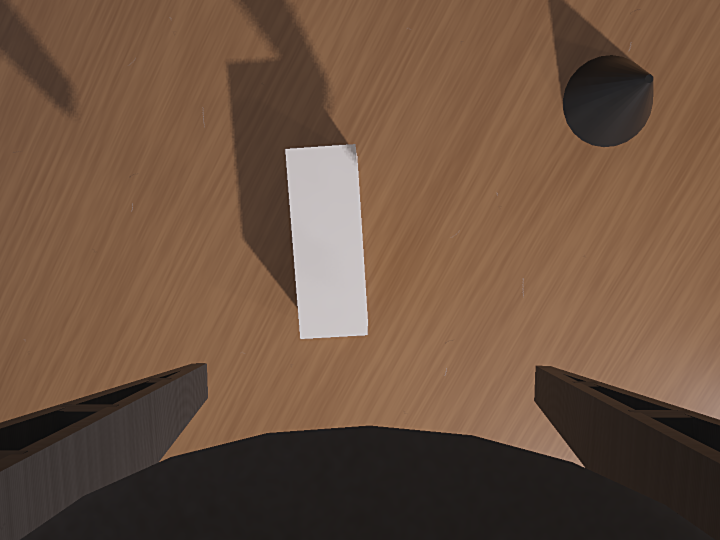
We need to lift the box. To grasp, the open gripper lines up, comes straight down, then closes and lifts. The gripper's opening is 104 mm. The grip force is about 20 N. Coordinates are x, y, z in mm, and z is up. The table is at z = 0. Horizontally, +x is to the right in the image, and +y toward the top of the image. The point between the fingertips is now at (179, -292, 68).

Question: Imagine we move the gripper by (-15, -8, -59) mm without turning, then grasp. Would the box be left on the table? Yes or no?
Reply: Yes

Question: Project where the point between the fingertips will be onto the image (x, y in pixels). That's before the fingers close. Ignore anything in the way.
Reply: (336, 352)

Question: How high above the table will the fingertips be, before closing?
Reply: 8 mm

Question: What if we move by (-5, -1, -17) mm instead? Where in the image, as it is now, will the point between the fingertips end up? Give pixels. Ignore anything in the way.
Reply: (355, 366)

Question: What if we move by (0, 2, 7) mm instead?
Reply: (369, 384)

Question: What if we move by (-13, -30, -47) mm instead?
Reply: (340, 410)

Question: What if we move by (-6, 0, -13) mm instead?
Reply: (352, 368)

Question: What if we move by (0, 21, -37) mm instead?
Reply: (369, 299)

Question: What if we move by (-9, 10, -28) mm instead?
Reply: (346, 331)

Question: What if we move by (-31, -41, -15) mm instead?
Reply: (283, 476)

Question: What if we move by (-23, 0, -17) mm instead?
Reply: (305, 364)
